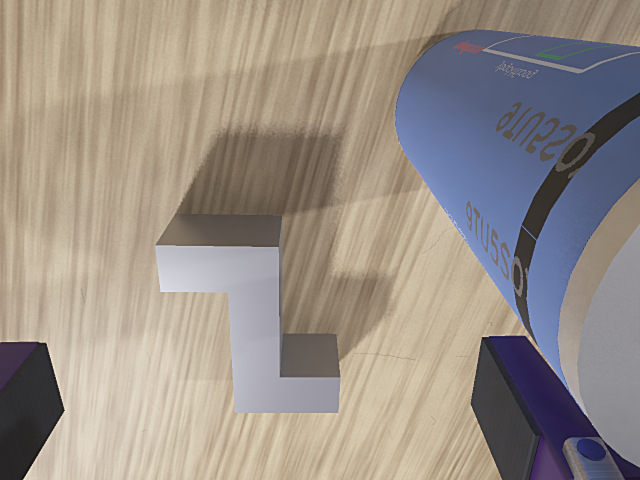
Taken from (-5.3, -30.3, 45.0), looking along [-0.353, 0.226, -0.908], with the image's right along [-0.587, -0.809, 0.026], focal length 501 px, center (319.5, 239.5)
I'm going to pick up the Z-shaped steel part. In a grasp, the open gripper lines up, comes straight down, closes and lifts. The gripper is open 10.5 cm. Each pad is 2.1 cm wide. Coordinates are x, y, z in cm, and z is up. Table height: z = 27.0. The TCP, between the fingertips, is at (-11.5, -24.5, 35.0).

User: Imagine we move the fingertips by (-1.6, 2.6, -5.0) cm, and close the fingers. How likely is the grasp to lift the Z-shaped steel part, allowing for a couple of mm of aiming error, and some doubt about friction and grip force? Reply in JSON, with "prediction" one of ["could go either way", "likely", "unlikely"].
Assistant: {"prediction": "could go either way"}

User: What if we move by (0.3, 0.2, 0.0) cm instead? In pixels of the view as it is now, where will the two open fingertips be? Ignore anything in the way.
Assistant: (40, 372) and (461, 366)
